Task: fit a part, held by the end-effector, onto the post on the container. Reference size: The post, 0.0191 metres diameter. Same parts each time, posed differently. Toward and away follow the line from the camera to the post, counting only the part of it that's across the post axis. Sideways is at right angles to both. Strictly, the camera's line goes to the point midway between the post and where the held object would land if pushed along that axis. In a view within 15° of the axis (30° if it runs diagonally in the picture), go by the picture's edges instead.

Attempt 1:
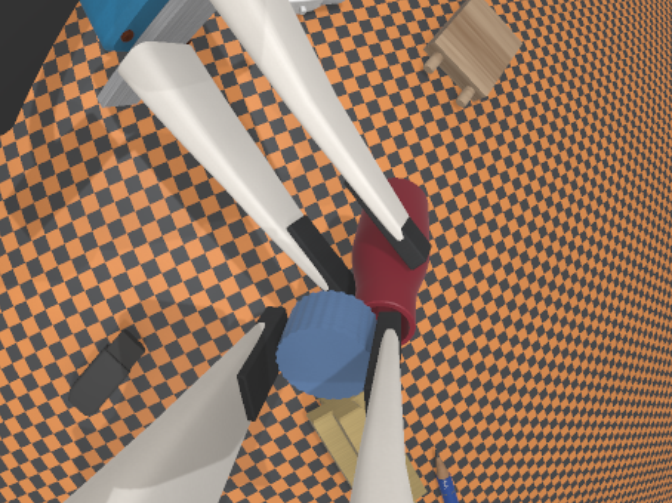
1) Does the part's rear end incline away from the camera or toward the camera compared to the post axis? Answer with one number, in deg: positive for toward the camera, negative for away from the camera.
3

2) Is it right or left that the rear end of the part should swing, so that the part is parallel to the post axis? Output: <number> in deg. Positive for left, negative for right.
0
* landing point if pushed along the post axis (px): [334, 324]
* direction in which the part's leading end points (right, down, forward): [0.00, -0.35, 0.94]

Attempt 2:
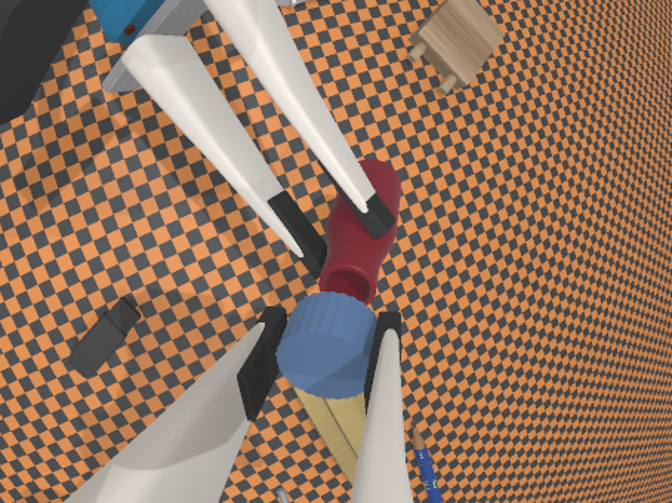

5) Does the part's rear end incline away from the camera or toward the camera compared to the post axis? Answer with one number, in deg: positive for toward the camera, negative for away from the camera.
1

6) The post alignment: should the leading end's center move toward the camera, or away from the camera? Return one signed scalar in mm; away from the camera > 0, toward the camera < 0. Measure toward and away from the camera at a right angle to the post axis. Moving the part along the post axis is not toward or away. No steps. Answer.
1.8

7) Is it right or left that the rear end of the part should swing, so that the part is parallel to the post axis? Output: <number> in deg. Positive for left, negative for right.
-2
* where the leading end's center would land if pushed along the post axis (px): [345, 284]
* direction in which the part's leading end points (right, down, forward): [0.06, -0.40, 0.91]

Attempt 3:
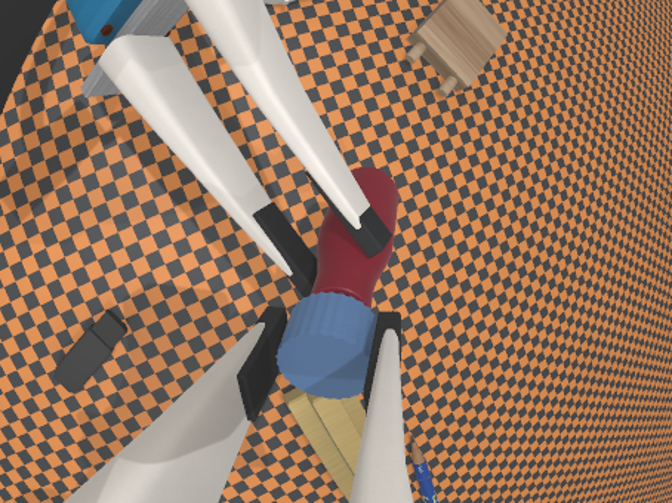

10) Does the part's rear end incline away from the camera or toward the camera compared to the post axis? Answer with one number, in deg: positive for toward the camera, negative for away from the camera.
0

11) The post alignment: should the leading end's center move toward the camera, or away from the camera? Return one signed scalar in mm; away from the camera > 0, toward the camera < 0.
0.0

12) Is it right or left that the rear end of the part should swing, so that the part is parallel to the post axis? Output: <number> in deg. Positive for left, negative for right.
0
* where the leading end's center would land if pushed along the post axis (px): [338, 312]
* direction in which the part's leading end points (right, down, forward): [0.02, -0.42, 0.91]

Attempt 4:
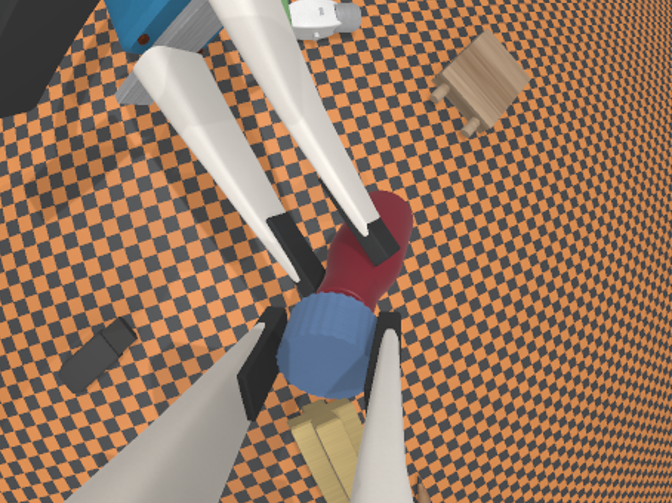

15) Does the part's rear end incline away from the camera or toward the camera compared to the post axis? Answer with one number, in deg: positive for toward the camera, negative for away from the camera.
-5

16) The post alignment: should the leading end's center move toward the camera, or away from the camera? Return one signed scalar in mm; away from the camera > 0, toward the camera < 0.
-0.2

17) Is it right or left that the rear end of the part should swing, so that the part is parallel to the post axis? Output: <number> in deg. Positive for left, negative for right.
7
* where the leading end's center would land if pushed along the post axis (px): [339, 315]
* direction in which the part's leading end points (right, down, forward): [0.02, -0.42, 0.91]

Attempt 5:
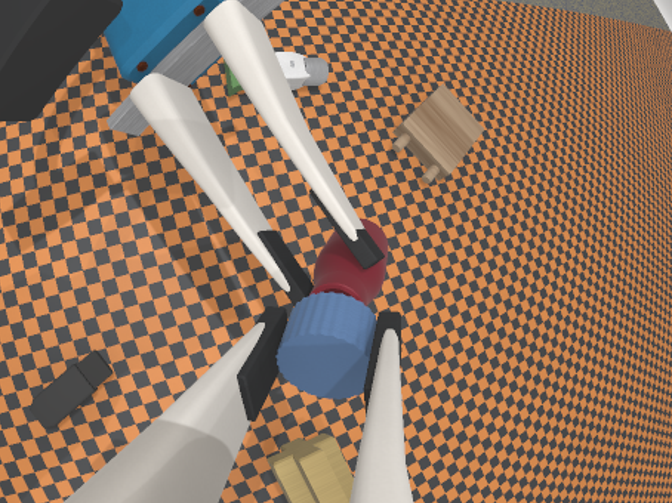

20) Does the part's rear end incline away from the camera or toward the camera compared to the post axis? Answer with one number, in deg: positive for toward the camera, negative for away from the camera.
-18

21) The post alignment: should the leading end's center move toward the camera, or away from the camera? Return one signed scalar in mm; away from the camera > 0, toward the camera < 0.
1.0
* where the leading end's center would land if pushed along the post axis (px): [340, 310]
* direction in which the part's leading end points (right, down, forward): [0.02, -0.42, 0.91]

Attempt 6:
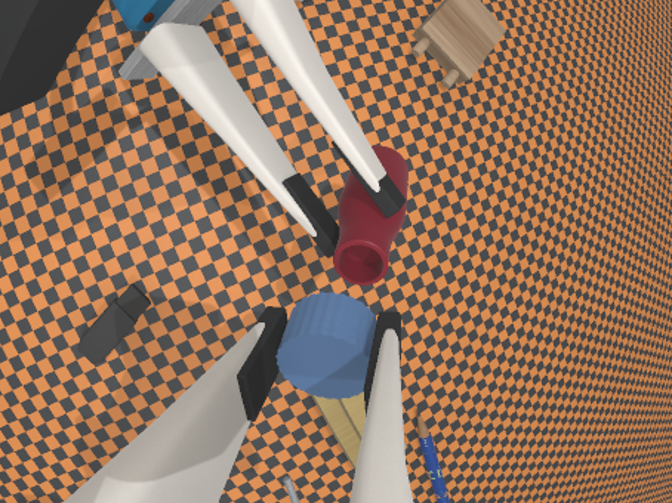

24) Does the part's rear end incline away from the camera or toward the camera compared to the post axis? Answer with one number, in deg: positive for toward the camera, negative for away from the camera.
0

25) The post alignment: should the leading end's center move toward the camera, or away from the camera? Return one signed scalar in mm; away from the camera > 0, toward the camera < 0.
-2.5

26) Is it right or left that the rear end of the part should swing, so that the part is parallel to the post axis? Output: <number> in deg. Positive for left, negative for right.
0
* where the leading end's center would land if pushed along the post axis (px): [348, 267]
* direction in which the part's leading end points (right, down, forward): [0.02, -0.42, 0.91]

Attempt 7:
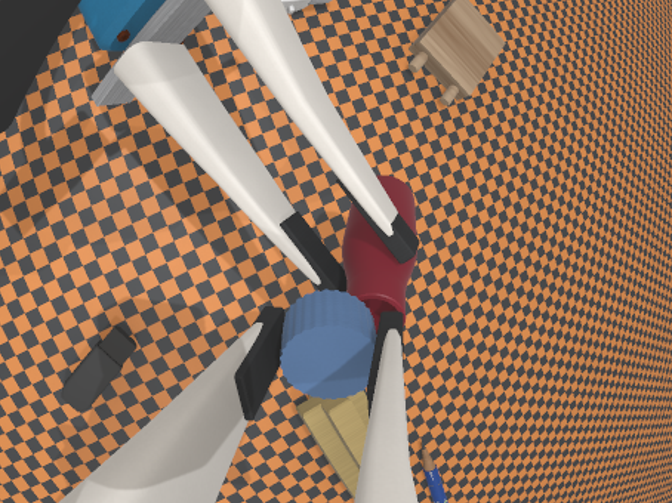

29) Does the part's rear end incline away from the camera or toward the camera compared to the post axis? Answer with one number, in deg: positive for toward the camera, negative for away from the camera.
6

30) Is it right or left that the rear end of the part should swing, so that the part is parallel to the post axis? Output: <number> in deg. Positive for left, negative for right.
8
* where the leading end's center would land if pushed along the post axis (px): [331, 313]
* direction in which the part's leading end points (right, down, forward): [-0.18, -0.32, 0.93]
